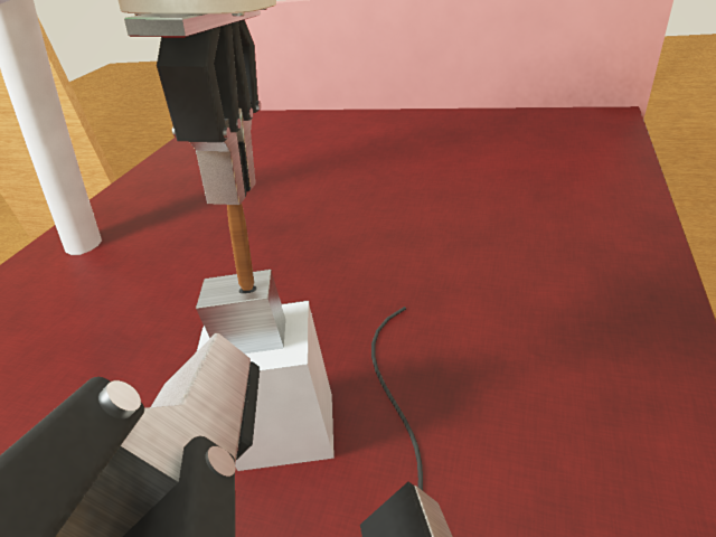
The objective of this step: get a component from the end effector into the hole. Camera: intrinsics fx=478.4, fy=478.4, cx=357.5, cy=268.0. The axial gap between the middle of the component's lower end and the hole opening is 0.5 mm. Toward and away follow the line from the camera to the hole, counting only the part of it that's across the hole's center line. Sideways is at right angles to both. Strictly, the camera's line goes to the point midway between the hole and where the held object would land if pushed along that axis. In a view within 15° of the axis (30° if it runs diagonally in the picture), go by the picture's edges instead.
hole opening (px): (247, 289)
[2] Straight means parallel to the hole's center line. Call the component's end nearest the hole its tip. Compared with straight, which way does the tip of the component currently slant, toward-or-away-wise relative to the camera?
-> Toward the camera
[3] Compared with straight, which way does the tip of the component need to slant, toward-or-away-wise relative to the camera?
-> Away from the camera
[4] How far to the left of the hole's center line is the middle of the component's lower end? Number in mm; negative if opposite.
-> +0.1
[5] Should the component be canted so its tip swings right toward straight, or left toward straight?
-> Right
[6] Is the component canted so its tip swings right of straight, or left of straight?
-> Left
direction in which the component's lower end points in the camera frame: [0.00, 0.85, 0.53]
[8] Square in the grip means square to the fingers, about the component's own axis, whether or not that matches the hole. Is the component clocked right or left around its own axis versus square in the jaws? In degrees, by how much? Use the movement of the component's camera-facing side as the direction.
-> Hard to tell from this view: probably between 0.0 deg and 28.0 deg right. A closer look or another angle would help.
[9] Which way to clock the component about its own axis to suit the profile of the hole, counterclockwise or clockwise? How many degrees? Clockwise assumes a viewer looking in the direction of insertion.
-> Unclear from this view: probably between 13.0 deg clockwise and 15.0 deg counterclockwise. A closer look or another angle would help.
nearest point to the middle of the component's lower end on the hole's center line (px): (247, 289)
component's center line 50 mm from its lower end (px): (235, 210)
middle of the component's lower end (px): (247, 288)
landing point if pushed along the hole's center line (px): (247, 289)
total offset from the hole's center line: 0.3 mm
